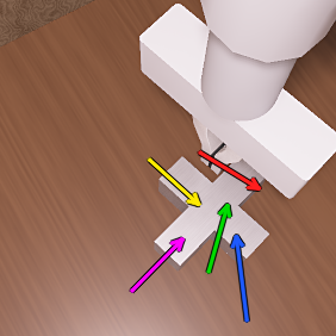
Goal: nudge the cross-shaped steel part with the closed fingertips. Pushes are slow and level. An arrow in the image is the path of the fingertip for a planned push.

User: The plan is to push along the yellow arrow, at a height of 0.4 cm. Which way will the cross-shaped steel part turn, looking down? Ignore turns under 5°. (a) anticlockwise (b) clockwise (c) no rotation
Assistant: c
